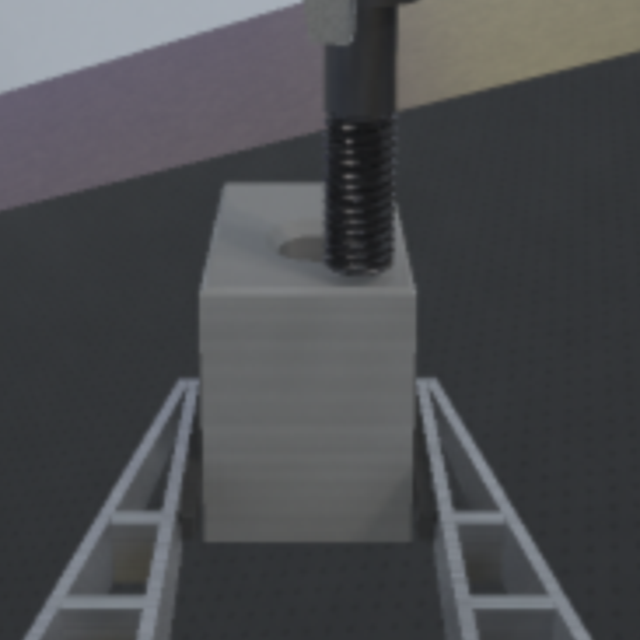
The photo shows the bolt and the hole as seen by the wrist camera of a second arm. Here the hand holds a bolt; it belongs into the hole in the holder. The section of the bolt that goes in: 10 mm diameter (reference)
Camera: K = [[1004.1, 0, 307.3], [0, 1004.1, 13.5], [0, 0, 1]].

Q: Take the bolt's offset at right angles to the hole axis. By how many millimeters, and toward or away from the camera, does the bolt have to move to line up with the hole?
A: 11.2 mm away from the camera.

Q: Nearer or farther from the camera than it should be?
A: nearer

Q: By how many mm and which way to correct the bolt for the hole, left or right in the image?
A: 6.1 mm left

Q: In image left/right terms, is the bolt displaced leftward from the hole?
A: No

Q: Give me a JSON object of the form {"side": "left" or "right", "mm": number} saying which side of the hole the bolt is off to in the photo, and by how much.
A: {"side": "right", "mm": 6.1}
